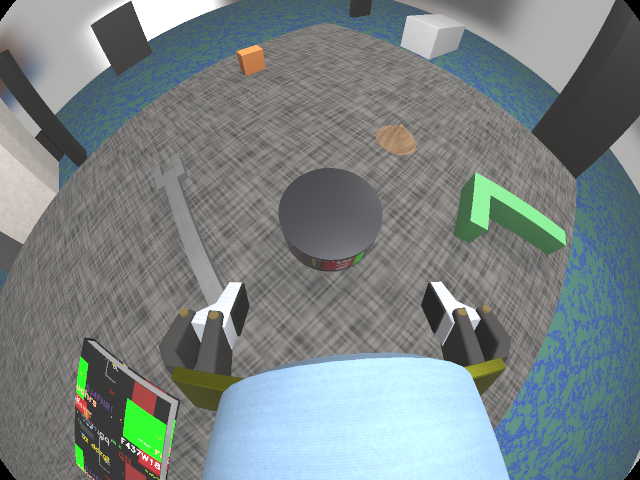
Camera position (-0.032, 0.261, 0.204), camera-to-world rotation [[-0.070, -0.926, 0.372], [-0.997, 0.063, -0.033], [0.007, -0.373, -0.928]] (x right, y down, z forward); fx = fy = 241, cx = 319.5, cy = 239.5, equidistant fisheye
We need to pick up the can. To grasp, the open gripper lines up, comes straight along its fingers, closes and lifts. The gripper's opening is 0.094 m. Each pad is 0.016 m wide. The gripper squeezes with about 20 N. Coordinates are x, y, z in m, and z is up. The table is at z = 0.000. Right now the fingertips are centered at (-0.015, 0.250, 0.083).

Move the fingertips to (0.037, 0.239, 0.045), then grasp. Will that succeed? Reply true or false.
false

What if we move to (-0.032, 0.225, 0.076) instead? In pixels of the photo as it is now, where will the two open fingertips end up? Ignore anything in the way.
(297, 328) and (460, 319)

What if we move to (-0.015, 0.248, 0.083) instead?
(250, 295) and (427, 293)

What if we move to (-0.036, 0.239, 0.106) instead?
(258, 336) and (471, 326)

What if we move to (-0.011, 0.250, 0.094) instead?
(241, 284) and (431, 284)

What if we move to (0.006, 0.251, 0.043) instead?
(261, 275) and (395, 275)

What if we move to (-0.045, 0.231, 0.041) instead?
(294, 348) and (429, 341)

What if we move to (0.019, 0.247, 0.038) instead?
(268, 258) and (396, 258)

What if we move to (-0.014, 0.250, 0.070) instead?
(253, 297) and (415, 296)
